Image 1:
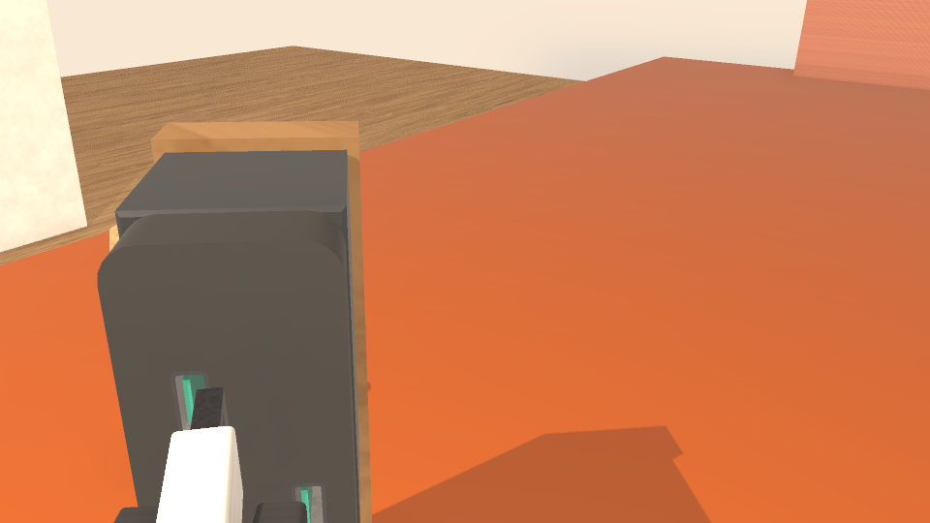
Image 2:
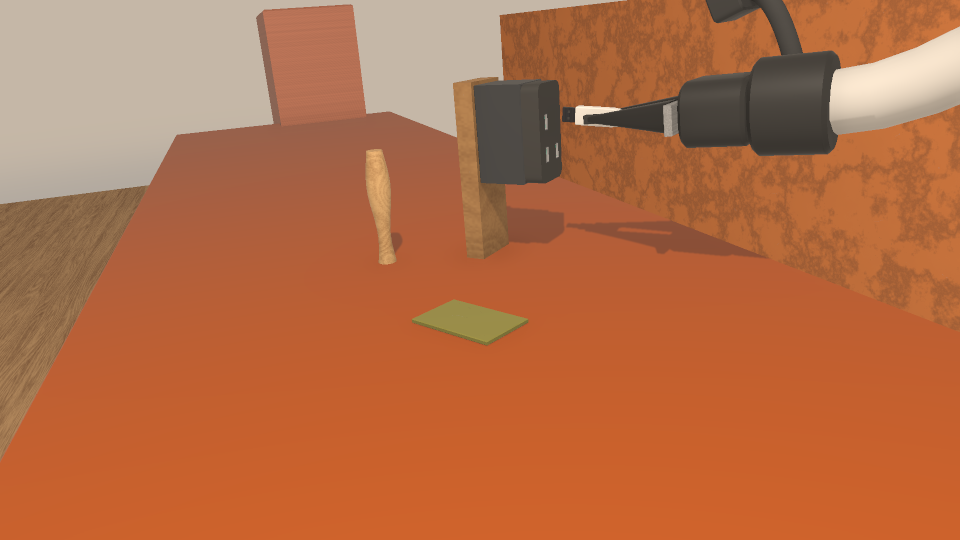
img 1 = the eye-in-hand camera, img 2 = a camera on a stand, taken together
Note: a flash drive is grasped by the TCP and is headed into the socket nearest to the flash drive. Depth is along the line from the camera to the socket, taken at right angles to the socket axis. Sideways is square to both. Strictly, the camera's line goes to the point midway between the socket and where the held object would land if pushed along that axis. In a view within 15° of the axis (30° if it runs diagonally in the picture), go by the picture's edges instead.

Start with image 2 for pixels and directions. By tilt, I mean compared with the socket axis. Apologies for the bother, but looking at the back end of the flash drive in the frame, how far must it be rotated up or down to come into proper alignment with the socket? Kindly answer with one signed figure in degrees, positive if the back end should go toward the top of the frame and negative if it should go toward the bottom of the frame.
+4°
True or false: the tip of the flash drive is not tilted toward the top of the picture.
False
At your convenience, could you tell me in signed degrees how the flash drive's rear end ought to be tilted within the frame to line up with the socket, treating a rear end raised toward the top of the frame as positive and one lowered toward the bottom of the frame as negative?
+4°
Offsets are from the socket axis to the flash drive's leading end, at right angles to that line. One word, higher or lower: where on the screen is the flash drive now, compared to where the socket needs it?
higher
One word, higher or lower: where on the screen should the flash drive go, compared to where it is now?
lower
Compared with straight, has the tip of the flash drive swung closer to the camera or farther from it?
closer
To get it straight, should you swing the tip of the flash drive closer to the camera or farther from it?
farther
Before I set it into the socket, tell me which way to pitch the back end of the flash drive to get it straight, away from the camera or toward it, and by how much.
Toward the camera by 5°
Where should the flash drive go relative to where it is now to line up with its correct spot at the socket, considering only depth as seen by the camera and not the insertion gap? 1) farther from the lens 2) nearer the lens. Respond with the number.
2
